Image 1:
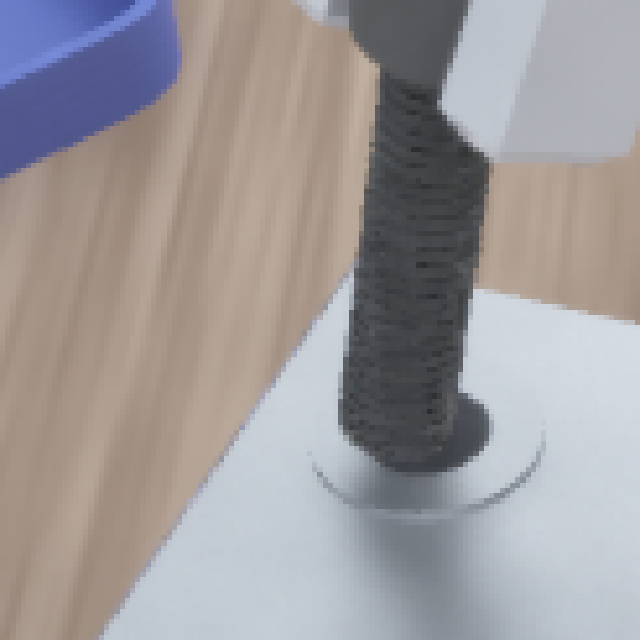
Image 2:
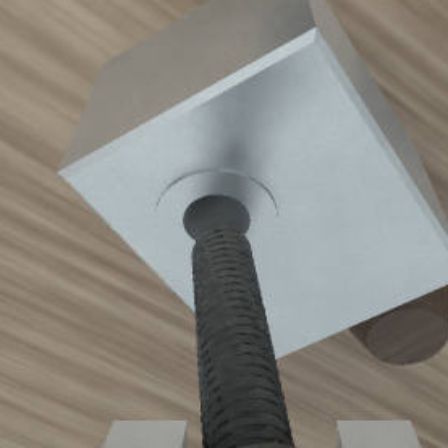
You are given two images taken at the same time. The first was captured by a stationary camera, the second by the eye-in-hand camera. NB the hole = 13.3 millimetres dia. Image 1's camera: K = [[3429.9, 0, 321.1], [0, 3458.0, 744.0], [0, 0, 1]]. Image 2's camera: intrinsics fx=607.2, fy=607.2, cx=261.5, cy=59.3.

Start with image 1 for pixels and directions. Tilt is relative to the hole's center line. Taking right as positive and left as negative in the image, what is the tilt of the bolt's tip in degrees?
-11°
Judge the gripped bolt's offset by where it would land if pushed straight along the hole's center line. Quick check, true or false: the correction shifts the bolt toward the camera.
False
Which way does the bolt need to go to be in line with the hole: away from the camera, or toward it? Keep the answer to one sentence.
It needs to go away from the camera.
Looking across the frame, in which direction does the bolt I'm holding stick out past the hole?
To the left.
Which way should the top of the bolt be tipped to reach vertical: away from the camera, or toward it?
away
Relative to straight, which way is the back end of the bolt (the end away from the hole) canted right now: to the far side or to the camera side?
Camera side
